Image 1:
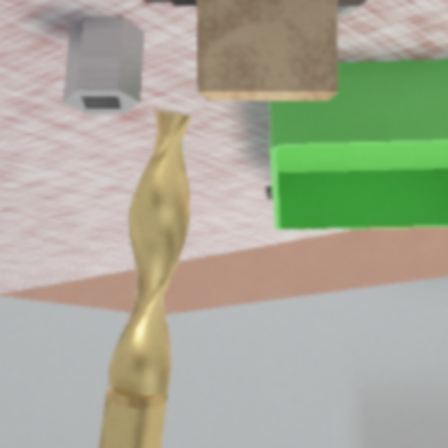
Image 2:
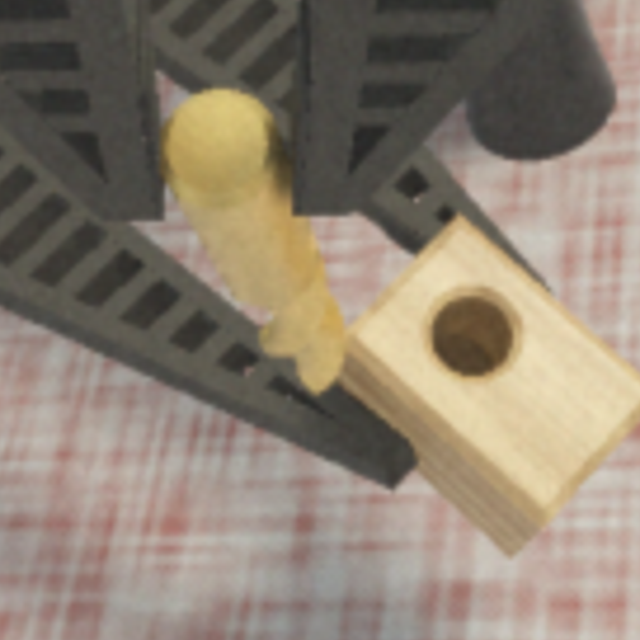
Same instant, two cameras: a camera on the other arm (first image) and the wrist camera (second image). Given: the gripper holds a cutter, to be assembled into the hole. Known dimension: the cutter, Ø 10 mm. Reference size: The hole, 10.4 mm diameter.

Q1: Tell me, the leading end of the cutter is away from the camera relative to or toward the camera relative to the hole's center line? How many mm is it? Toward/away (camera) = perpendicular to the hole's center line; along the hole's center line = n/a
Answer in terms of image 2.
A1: toward, 9 mm
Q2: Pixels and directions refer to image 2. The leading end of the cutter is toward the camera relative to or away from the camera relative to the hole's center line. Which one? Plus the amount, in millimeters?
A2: toward, 9 mm
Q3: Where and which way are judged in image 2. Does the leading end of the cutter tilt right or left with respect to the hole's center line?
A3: right
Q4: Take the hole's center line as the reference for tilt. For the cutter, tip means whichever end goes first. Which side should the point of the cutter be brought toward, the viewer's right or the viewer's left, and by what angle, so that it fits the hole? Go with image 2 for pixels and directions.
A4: The viewer's left, 6°
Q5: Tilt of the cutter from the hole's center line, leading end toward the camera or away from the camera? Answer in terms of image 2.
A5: away
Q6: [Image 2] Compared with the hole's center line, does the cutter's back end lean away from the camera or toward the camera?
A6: toward
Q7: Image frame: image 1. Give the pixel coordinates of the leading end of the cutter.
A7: (172,112)
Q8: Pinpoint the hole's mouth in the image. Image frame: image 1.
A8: (270,93)
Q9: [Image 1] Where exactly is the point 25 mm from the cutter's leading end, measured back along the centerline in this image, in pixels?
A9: (153,267)
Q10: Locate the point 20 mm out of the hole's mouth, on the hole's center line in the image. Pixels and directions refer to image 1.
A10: (270,205)
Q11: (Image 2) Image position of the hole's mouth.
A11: (472,333)
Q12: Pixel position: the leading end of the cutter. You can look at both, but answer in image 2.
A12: (312,353)
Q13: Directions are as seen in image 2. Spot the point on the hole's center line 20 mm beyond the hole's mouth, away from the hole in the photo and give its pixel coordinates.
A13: (494,287)
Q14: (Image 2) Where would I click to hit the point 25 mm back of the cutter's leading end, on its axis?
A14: (290,305)
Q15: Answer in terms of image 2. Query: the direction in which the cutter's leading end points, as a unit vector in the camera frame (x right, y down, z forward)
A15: [0.10, 0.27, 0.96]
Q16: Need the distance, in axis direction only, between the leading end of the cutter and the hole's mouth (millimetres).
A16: 2 mm
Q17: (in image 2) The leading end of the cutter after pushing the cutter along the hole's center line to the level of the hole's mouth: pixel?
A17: (311,356)
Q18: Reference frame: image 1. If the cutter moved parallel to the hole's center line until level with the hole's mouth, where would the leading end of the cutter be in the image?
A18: (172,102)
